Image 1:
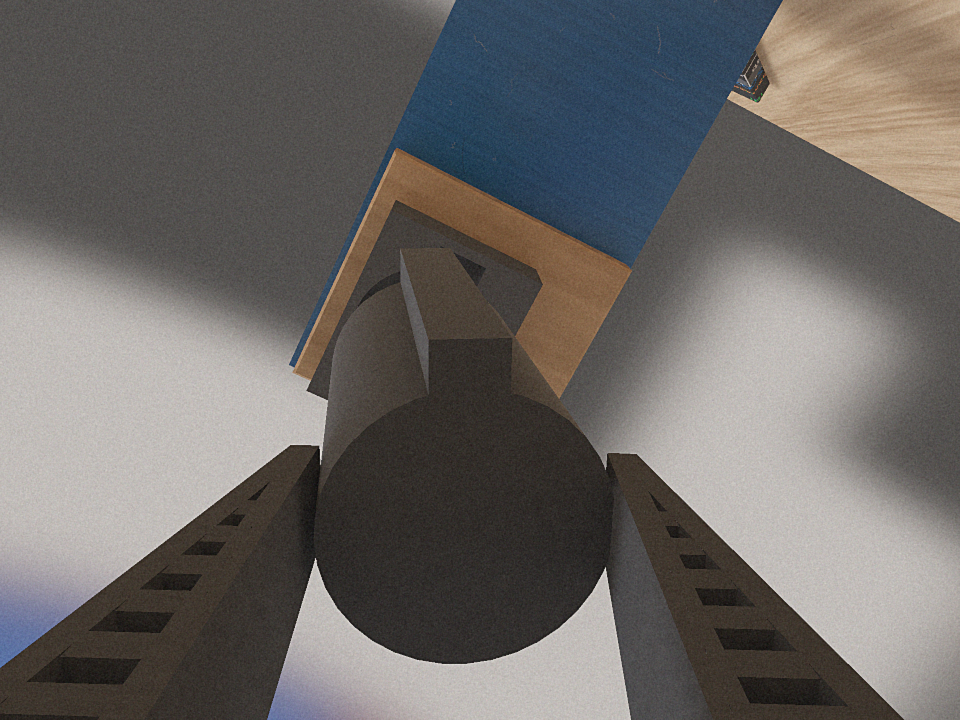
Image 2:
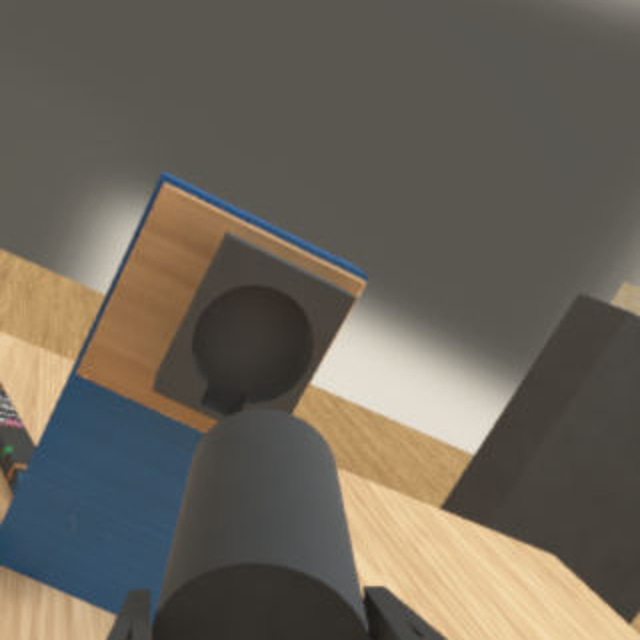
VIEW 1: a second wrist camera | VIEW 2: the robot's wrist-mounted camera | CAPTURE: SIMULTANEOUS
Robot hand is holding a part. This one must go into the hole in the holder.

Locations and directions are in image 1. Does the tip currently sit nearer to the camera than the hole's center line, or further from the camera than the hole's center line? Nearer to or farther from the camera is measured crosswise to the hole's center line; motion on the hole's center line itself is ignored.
nearer

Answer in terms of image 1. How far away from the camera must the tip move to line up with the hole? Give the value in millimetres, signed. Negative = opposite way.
17
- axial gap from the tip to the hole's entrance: 76 mm
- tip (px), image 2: [262, 477]

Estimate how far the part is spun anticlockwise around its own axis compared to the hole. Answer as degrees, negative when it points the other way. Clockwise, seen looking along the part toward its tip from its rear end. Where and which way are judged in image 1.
25.7

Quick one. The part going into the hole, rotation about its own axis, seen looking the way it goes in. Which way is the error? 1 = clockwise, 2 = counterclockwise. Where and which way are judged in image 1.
2
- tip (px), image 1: [425, 369]
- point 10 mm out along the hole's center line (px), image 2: [254, 352]
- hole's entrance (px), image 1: [422, 338]
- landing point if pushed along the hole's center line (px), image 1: [433, 283]
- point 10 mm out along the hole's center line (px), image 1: [421, 348]

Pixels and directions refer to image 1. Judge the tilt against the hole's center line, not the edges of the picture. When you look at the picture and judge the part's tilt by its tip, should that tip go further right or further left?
The tip should go further right.

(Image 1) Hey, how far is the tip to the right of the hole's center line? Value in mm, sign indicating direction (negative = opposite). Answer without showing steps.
2

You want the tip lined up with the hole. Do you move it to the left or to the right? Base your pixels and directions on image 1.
left
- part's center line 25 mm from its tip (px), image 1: [436, 410]
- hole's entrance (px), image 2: [252, 345]

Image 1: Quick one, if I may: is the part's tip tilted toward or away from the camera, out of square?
Away

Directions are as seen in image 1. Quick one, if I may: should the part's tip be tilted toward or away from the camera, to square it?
Toward
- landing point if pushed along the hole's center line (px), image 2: [241, 391]
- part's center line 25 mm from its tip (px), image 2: [261, 525]

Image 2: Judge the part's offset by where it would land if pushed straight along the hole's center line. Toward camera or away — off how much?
15 mm away from the camera.

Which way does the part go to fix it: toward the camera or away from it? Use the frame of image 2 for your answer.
Toward the camera, 15 mm.

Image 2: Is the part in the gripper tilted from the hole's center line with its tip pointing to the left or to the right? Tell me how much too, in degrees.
6.5 degrees right

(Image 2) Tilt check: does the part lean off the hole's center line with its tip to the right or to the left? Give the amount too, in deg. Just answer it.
6.5 degrees right
